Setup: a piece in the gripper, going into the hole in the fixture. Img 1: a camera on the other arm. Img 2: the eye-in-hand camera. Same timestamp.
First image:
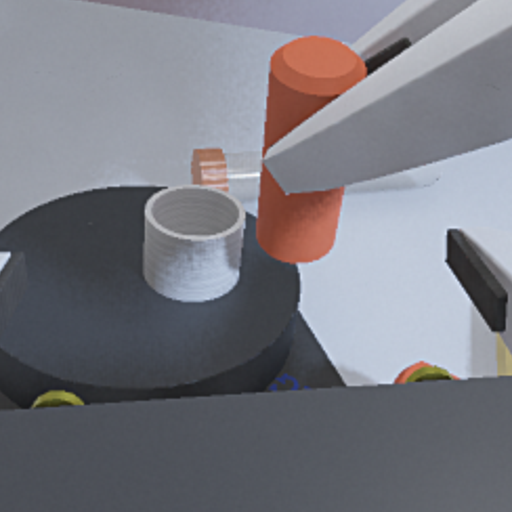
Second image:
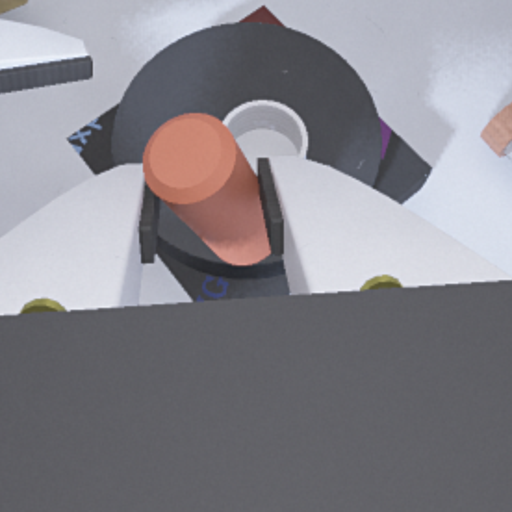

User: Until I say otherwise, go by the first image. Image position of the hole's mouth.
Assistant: x=195, y=210
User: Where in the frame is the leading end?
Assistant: x=294, y=239
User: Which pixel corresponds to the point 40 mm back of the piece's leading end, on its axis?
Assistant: x=316, y=81
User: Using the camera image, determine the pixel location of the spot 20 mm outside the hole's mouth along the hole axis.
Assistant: x=201, y=129
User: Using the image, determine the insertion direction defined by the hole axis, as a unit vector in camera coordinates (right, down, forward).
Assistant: [-0.12, 0.85, 0.51]
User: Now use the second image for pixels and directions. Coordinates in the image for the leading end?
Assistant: x=246, y=230
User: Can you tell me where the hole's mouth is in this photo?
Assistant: x=262, y=139
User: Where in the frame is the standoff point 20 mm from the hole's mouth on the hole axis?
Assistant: x=263, y=99
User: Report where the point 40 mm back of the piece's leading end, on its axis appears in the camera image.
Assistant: x=194, y=164
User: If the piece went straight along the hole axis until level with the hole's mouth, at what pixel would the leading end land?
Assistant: x=246, y=233
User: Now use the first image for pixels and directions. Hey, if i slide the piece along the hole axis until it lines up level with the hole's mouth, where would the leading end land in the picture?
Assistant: x=293, y=247
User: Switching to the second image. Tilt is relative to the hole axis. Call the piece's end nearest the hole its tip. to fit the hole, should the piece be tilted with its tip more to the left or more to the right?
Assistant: left
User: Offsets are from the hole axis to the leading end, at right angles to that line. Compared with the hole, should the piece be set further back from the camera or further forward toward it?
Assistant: Further back
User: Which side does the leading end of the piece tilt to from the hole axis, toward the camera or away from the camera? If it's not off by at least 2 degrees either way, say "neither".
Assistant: neither
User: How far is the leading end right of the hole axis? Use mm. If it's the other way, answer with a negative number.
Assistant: -4
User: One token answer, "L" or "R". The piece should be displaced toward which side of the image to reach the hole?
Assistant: R
